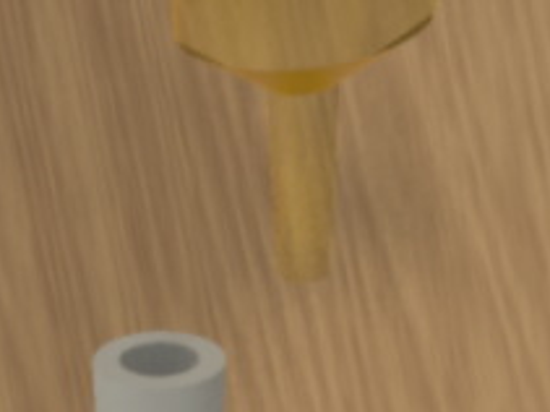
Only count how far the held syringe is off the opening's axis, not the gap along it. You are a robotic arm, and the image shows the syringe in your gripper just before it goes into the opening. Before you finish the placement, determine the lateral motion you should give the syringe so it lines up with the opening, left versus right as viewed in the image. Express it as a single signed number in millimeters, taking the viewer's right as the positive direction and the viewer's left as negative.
-8.5 mm

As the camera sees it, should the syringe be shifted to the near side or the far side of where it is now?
the near side

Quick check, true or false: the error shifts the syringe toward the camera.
False

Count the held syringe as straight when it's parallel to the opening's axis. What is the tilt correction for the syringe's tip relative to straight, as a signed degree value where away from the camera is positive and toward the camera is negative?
-8°

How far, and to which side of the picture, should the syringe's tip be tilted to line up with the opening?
5° to the left

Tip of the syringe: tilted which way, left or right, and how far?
5° to the right

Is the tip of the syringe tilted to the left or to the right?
The tip is tilted to the right.
